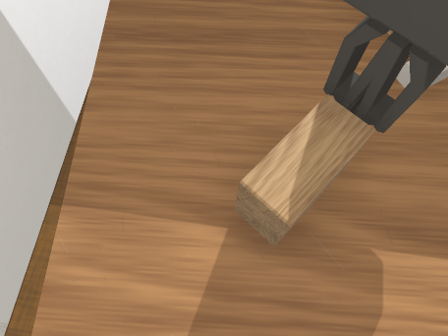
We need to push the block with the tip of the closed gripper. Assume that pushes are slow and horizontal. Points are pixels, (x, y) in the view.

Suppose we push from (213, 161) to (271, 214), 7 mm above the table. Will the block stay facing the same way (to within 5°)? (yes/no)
no
